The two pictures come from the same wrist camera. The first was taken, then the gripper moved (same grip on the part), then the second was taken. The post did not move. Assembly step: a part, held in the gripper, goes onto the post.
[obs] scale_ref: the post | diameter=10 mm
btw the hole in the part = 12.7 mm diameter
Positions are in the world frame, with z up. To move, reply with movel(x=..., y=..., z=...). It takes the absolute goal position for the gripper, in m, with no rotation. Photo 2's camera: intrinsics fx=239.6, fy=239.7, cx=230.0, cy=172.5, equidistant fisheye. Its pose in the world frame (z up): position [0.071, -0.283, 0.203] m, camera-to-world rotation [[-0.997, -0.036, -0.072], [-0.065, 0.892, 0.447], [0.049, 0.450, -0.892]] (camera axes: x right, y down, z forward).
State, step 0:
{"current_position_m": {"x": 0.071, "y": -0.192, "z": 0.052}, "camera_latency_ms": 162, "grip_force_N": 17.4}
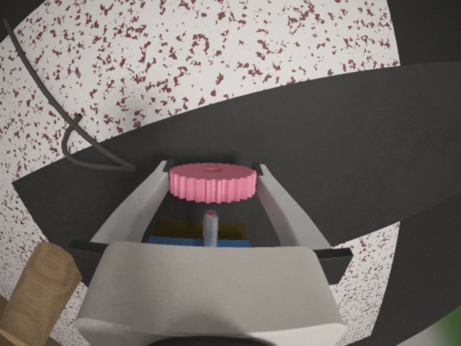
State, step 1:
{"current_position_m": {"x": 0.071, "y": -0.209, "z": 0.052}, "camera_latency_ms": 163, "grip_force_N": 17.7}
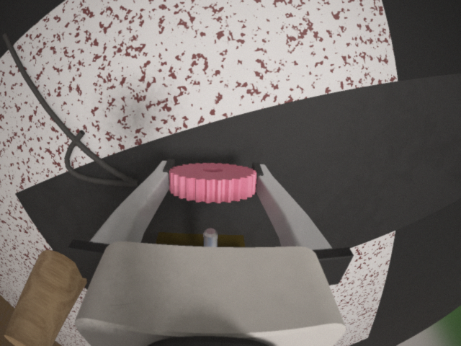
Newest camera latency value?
163 ms

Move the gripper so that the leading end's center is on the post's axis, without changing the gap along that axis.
movel(x=0.072, y=-0.209, z=0.053)
